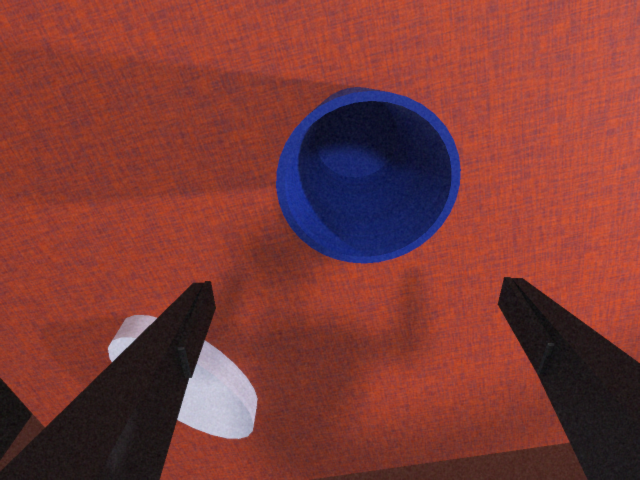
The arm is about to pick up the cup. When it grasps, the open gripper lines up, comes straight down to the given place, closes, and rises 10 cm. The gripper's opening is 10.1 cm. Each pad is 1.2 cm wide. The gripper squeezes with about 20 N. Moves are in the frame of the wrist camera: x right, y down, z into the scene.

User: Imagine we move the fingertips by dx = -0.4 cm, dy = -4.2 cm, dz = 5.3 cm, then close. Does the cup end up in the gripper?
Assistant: Yes.

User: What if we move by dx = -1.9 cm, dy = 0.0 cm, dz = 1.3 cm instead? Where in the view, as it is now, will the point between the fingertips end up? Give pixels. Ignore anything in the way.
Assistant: (303, 288)

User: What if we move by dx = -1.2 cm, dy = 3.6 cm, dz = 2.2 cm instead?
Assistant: (323, 373)

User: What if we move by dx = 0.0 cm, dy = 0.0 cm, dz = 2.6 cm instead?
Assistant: (350, 284)

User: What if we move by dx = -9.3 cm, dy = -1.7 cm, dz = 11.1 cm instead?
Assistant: (189, 242)

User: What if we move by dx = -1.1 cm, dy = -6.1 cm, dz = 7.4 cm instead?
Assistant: (323, 159)

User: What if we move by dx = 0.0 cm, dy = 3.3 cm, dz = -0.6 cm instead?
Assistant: (357, 391)

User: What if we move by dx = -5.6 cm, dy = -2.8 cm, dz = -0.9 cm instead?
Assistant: (188, 211)
